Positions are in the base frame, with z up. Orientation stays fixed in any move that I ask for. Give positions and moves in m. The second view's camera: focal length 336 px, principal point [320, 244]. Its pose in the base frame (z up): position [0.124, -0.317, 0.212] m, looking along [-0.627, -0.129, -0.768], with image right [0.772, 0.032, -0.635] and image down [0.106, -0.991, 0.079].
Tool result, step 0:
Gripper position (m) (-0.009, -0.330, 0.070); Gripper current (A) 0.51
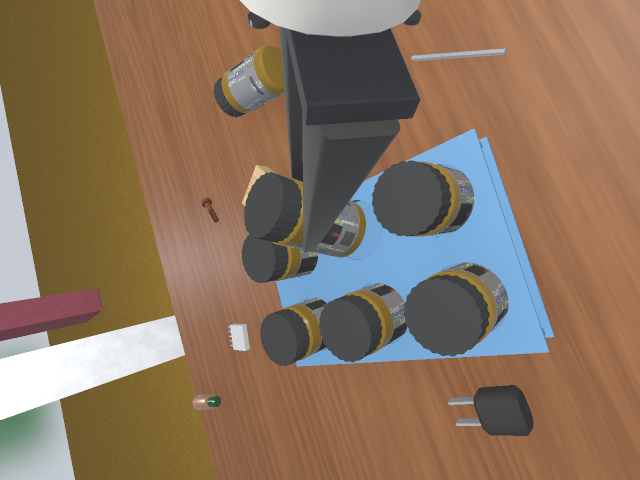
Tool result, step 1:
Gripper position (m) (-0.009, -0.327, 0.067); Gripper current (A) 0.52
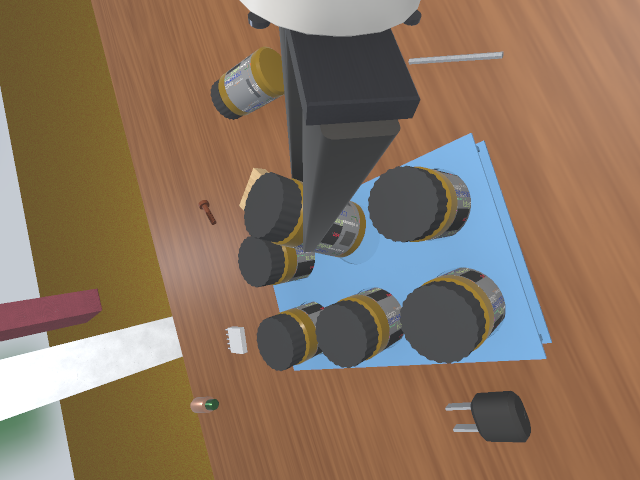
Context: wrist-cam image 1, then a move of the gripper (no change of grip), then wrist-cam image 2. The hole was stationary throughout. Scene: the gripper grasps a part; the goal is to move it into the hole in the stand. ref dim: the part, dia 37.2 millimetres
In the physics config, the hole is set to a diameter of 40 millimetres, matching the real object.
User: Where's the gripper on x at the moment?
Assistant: -0.009 m
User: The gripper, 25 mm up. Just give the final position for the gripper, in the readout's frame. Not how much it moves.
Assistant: (-0.009, -0.327, 0.092)
